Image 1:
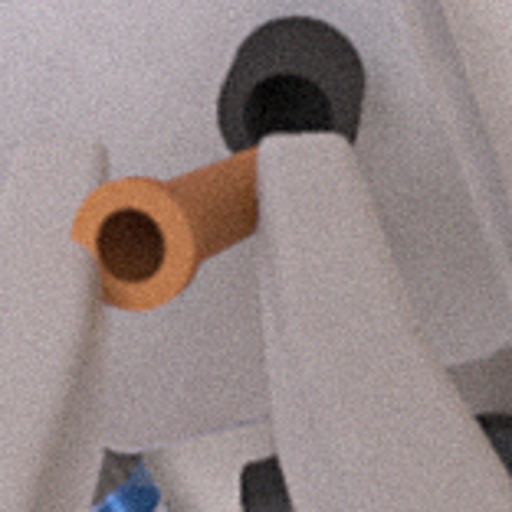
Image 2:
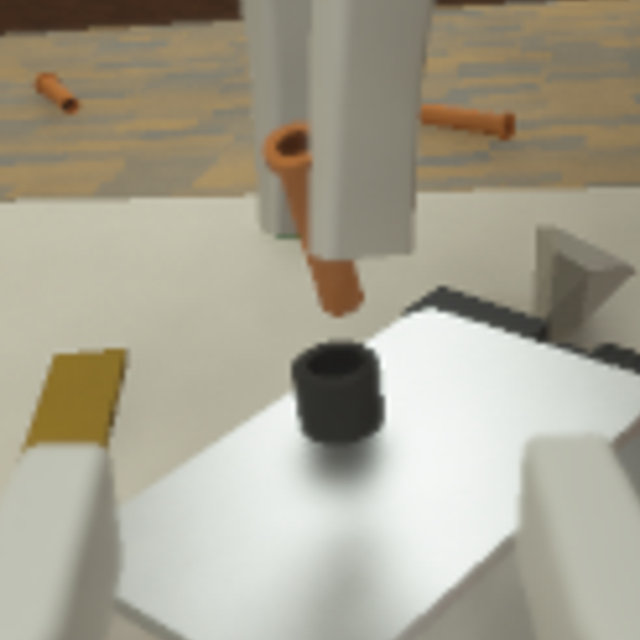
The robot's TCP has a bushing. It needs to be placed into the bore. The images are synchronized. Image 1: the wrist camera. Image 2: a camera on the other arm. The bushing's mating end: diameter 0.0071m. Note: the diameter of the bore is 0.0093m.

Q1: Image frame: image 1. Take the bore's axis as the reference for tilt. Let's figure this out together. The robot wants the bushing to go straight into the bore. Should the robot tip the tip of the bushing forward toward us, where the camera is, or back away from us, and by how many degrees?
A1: Forward toward us, 11 degrees.
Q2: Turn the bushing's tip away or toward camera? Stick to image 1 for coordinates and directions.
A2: toward
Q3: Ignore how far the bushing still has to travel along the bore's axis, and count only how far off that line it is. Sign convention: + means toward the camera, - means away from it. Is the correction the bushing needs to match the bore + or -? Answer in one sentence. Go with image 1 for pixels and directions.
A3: The correction is +.
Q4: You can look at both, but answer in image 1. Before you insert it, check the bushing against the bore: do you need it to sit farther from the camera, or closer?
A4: Closer
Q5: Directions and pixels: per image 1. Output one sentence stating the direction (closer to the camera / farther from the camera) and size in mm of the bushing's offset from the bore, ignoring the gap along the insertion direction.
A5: The bushing is 2.4 mm farther from the camera.
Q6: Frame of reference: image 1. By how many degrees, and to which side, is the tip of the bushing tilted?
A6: 15° to the right
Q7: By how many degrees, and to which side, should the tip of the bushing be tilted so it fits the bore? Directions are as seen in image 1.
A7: 15° to the left
